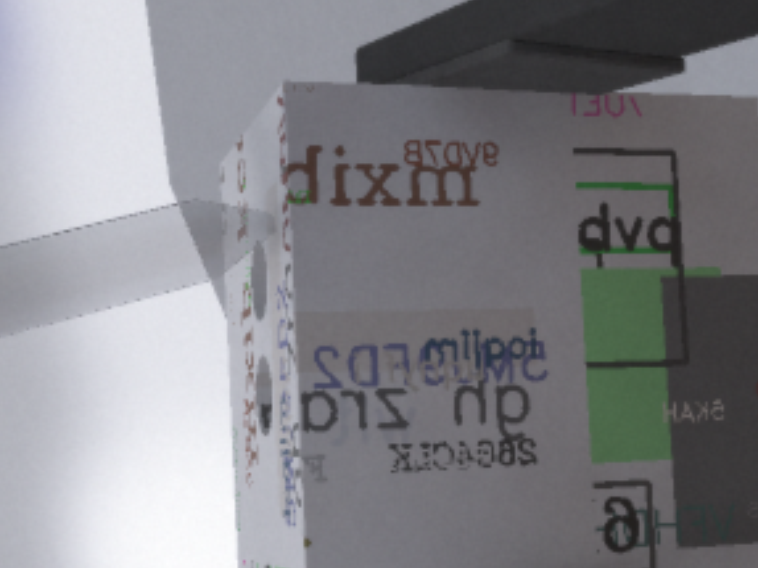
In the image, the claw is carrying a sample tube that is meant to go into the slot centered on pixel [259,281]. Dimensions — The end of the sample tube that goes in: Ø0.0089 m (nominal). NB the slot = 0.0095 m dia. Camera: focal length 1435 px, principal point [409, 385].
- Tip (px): [271, 222]
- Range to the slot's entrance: 16.9 cm
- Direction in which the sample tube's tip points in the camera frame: [0.86, -0.28, 0.42]
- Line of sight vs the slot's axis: 79 degrees
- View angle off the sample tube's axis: 68 degrees

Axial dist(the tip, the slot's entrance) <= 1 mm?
Yes
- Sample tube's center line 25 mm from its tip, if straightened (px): [36, 221]
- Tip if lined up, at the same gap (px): [255, 281]
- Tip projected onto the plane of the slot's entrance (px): [275, 222]

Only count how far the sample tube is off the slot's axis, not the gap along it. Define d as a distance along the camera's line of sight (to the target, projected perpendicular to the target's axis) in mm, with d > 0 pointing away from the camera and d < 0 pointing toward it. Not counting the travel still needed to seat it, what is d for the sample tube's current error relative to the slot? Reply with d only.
-9.6

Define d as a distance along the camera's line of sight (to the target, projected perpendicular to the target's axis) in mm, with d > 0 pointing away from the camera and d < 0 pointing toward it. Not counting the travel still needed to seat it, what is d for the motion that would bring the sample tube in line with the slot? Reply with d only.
9.6

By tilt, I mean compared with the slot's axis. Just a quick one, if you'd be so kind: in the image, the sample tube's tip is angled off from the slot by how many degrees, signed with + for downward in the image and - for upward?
-14°

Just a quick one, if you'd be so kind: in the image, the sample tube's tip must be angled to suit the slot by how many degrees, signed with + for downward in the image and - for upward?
+14°

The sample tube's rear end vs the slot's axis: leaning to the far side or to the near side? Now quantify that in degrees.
Near side, 10 degrees

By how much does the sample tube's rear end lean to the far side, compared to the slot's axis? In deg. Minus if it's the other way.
-10
